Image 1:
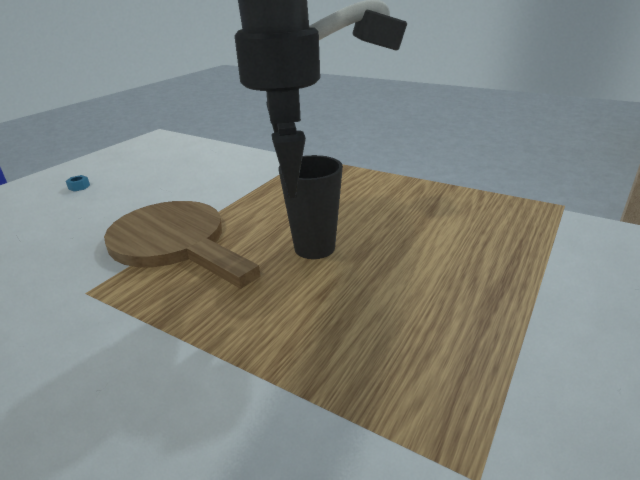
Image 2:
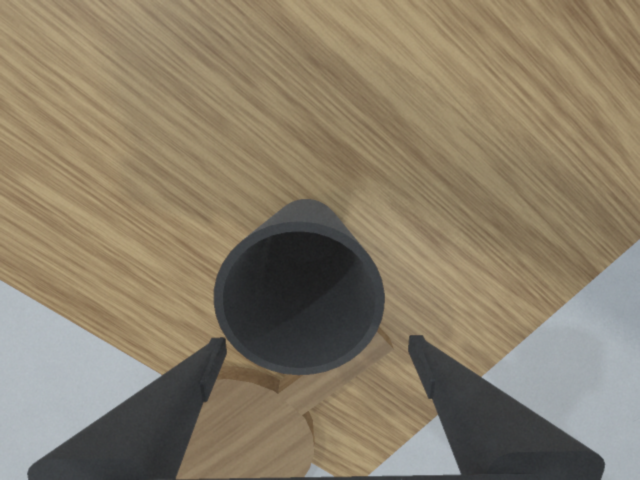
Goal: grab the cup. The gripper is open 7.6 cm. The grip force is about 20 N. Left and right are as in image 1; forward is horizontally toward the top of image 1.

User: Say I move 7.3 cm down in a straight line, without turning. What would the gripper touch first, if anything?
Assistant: The cup
